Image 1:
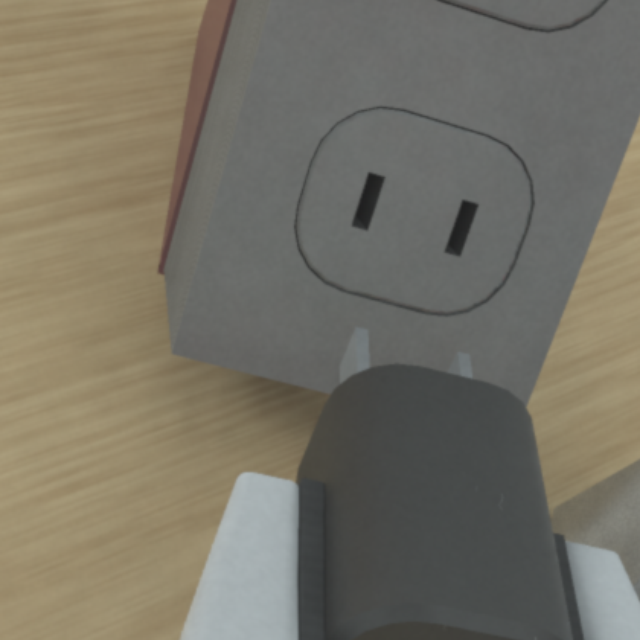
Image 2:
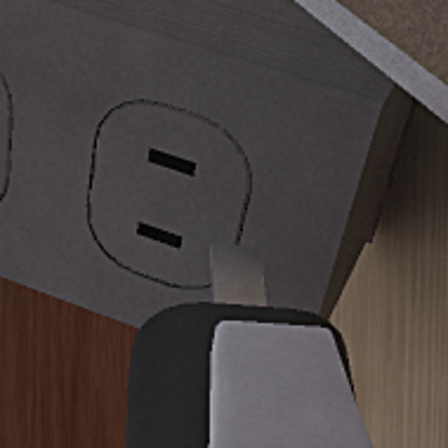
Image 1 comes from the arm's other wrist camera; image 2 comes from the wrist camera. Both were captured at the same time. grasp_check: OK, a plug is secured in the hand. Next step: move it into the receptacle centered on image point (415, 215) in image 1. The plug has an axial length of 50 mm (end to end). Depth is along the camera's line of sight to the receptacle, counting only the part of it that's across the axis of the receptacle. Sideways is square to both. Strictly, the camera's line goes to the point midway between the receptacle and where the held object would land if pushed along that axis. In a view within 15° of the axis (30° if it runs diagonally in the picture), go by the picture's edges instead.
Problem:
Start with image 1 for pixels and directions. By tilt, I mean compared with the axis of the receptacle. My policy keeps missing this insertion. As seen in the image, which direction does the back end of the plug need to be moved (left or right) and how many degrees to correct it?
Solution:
Right, 7 degrees
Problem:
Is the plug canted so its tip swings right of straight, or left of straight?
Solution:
Right
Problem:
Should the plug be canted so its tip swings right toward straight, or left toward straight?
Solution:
Left
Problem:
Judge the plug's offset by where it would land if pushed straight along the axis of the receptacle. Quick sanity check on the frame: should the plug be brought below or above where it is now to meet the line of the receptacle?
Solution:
Above
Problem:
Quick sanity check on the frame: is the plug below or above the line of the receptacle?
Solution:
Below
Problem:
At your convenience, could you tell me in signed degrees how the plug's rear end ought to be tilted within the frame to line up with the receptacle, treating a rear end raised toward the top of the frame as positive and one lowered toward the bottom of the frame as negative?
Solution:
+21°
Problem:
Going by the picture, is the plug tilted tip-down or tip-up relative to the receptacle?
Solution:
tip-up
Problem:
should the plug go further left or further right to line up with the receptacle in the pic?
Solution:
further right
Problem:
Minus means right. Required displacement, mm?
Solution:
-4 mm
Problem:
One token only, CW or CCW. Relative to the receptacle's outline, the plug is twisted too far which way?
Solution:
CCW
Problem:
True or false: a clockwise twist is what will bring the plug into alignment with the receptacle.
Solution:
True
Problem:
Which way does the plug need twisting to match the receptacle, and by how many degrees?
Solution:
Clockwise, 2°
